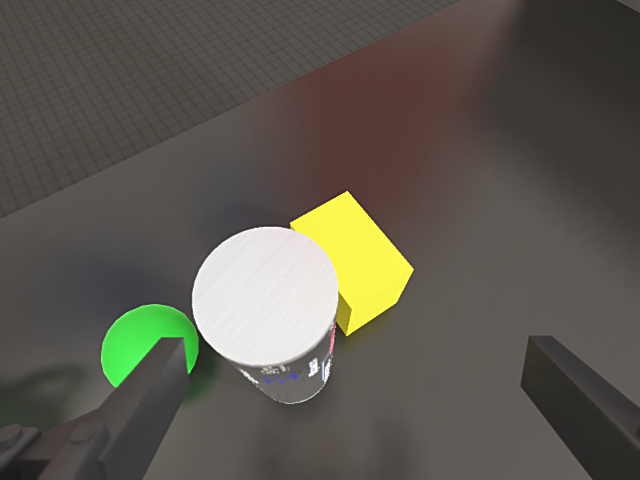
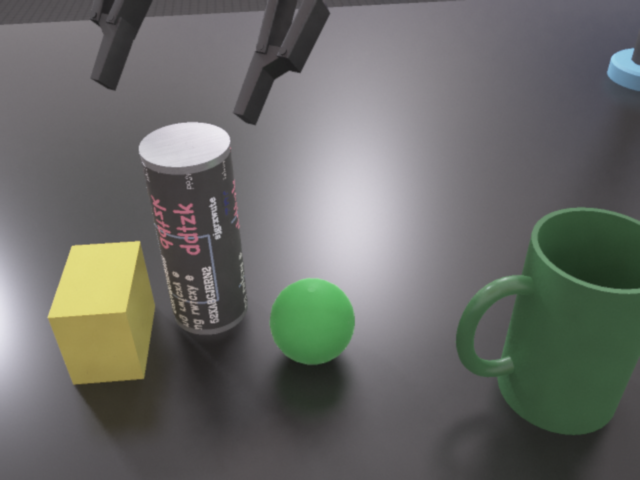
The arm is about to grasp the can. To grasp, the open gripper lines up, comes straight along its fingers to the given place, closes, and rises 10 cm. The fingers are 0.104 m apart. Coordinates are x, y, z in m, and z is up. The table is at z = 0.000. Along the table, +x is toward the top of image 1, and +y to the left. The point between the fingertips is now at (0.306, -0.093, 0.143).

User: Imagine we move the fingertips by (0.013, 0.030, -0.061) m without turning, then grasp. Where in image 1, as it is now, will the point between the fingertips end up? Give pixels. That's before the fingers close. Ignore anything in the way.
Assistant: (279, 358)

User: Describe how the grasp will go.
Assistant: It's held firmly, and lifts cleanly.

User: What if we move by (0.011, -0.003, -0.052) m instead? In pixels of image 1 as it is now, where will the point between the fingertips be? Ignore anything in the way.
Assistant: (351, 358)

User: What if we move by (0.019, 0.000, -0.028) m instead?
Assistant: (347, 326)

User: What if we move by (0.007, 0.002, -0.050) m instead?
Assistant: (340, 368)

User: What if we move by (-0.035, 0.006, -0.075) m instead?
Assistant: (333, 476)
